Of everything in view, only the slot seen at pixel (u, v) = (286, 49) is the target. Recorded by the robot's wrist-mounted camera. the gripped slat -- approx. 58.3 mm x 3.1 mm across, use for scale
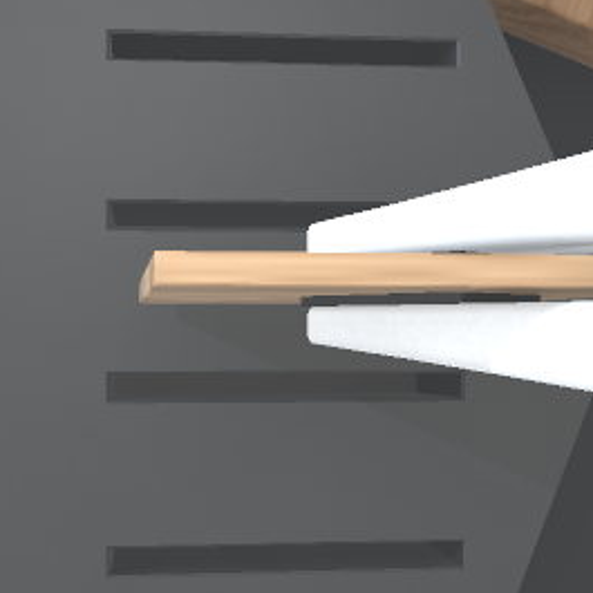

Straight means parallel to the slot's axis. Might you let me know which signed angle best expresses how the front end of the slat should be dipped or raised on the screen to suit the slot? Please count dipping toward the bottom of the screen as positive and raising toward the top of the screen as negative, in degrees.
+2°
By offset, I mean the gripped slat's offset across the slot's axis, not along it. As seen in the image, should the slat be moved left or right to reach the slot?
Left
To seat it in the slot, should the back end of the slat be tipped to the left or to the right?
left
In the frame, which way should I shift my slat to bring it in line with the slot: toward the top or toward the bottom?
top
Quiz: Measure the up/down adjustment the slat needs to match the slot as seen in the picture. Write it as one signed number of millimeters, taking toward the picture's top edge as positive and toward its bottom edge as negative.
+41.8 mm
